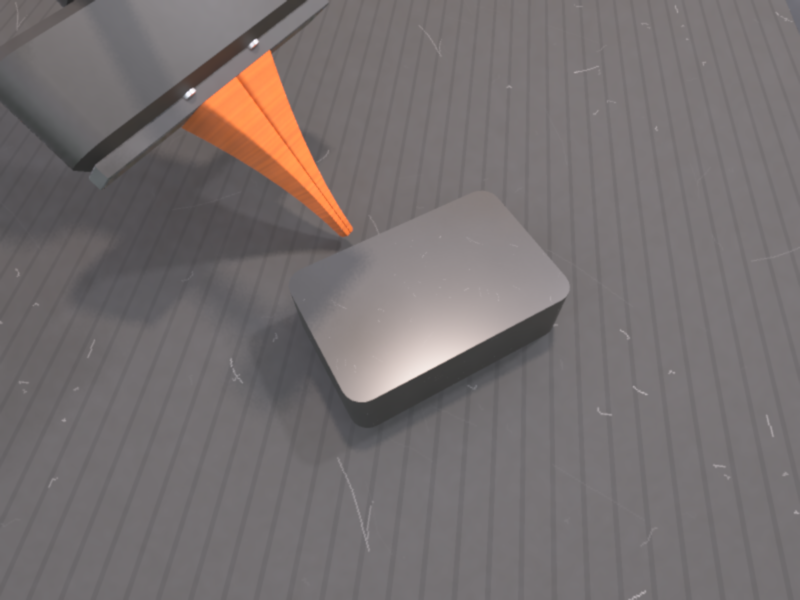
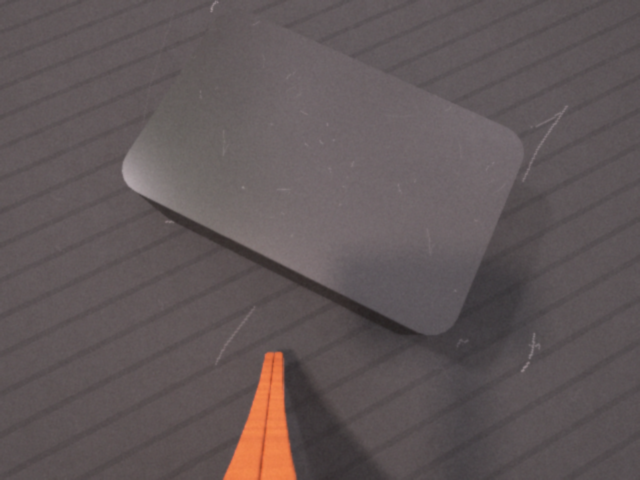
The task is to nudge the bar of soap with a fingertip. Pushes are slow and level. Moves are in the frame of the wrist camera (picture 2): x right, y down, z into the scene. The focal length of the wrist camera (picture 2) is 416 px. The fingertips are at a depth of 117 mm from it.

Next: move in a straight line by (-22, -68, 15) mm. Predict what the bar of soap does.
It slides, and turns clockwise by about 30° (seen from above).
